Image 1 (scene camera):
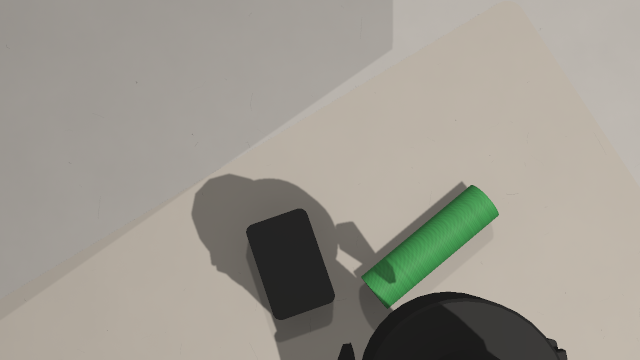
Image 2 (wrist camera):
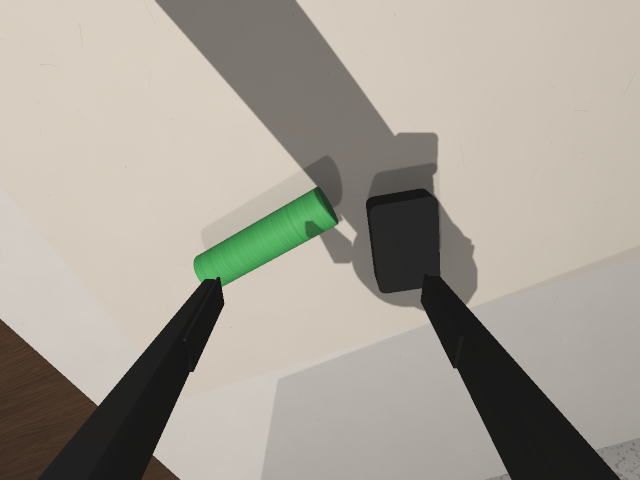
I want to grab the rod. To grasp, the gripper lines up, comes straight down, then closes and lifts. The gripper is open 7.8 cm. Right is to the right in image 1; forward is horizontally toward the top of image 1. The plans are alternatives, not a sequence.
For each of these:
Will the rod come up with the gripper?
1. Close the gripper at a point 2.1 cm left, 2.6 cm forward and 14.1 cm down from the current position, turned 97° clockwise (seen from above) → No.
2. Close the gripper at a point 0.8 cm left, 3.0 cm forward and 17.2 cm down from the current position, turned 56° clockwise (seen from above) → Yes.
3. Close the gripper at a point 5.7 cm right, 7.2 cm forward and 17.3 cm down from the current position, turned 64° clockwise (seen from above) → Yes.
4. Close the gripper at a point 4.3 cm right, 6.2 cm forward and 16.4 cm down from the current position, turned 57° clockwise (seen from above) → Yes.
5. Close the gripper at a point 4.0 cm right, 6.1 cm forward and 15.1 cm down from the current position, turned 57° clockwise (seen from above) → No.
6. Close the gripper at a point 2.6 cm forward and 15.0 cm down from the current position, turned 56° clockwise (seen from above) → No.
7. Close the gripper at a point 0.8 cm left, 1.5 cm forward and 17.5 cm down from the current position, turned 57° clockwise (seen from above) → Yes.
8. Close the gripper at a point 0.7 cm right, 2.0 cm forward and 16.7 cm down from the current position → No.
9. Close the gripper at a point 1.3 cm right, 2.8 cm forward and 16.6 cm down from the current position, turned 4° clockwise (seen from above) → No.
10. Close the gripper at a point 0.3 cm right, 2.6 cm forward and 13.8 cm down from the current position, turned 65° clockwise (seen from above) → No.
